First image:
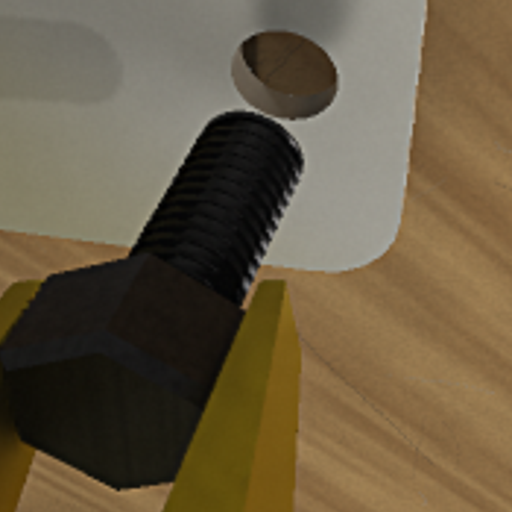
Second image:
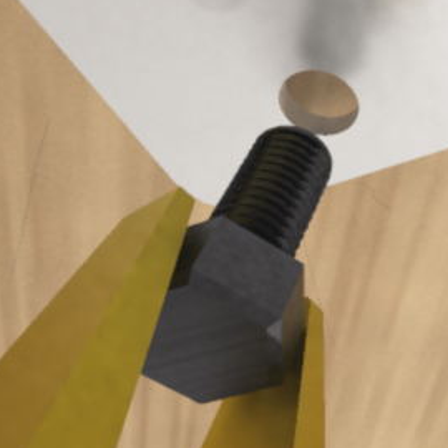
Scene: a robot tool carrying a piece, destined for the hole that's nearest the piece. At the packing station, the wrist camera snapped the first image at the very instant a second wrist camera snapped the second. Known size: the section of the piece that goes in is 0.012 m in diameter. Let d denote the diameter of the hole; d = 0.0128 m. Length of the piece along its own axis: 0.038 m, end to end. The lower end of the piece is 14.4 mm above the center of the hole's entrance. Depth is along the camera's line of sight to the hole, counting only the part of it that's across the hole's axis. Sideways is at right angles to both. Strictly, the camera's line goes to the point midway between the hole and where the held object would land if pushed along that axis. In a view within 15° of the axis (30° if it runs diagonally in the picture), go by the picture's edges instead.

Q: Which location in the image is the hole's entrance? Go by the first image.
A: (284, 76)

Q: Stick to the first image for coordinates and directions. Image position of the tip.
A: (253, 151)

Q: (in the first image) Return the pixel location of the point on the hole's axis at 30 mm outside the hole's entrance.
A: (225, 244)

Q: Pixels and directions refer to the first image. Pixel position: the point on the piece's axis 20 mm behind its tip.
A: (187, 276)

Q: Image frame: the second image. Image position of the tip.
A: (294, 157)

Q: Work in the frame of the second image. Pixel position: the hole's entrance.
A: (318, 103)

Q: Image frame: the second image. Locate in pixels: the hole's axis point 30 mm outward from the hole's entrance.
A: (274, 232)

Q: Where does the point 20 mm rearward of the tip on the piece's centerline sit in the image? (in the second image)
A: (249, 243)

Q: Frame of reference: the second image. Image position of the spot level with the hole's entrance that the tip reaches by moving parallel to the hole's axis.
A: (314, 101)

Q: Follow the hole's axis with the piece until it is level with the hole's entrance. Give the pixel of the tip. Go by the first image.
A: (279, 79)

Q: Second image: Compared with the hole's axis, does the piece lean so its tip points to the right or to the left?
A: right

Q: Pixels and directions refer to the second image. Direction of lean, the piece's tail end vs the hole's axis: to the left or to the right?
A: left

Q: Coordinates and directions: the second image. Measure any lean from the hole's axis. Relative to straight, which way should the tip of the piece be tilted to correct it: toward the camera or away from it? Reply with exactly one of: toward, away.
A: toward

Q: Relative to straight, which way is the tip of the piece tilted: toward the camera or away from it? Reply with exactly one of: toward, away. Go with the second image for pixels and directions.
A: away

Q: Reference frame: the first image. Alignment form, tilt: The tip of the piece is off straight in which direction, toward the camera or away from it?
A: The tip is off straight by 2° toward the camera.

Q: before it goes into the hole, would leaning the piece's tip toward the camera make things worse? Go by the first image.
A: yes
